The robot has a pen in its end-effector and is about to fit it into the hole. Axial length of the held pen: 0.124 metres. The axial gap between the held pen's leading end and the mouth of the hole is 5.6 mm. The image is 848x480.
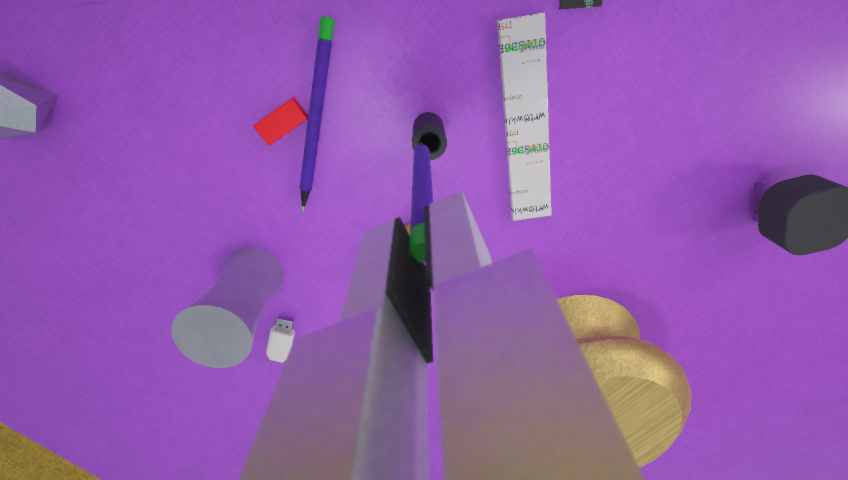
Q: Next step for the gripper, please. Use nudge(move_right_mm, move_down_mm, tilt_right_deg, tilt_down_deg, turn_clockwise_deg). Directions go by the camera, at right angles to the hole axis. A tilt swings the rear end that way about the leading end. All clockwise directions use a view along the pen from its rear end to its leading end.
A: nudge(4.5, 1.2, 0, 0, 0)
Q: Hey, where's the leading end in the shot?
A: [421, 143]
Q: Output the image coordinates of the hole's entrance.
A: [429, 143]
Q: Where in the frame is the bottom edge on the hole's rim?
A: [429, 153]
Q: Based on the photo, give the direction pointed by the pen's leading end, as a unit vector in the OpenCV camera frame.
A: [-0.01, -0.43, 0.90]
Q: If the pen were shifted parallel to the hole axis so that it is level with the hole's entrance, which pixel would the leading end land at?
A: [421, 141]
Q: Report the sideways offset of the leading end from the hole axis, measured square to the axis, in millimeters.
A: 4.6
